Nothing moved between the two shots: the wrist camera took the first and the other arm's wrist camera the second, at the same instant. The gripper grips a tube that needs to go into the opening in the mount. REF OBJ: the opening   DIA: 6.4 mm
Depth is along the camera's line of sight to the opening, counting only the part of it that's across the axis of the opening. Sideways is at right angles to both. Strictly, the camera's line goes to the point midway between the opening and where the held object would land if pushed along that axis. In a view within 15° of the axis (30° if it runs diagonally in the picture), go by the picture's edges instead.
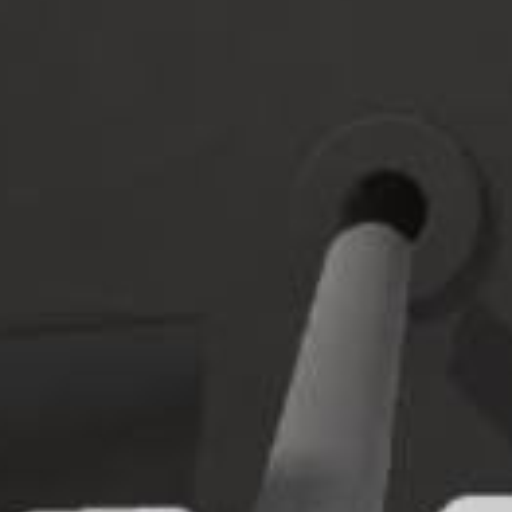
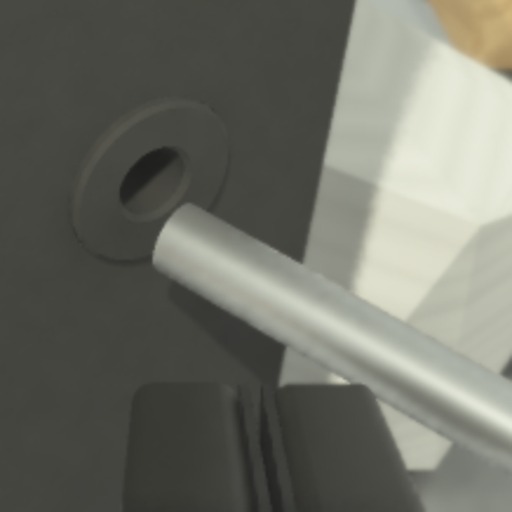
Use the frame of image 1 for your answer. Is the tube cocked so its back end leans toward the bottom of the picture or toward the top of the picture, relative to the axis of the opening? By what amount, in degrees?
11 degrees down

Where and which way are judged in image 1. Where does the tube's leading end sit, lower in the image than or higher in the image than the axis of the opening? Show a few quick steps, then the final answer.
Leading end at (368, 263), opening at (385, 213)
Gap along the axis ≈ 3.5 mm
Pushed straight in, it lands at (388, 250)
Its miss has a component of 32.9 px toward the bottom of the picture
Scale that way ≈ 12.61 px/mm
Offset = 32.9 / 12.61 = 2.6 mm
Final answer: Lower

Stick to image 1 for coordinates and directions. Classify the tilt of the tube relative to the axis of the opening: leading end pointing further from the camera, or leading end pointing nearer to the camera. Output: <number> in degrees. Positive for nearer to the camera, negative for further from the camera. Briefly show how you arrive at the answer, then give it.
Leading end at (368, 263)
30 mm back along its center line: (342, 395)
If it were straight, that would be at (146, 401)
The difference has a component of 152.0 px nearer to the camera
At about 16.53 px/mm, that's 152.0 / 16.53 = 9.2 mm
Its back end leans asin(9.2 / 30) = 18° that way, so its leading end points further from the camera
Final answer: -18

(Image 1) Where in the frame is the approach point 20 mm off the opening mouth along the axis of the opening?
(257, 287)

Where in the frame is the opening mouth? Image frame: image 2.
(155, 184)

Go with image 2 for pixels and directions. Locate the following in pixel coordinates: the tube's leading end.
(174, 237)

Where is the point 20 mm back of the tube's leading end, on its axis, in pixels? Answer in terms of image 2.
(385, 357)

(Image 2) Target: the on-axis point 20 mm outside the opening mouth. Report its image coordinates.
(301, 329)

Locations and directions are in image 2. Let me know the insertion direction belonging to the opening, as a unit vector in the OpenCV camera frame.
[-0.53, -0.41, 0.75]

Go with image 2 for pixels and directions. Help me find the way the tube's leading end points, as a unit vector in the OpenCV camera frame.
[-0.79, -0.36, 0.49]

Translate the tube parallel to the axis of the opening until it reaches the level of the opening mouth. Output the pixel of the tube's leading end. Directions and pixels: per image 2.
(151, 213)
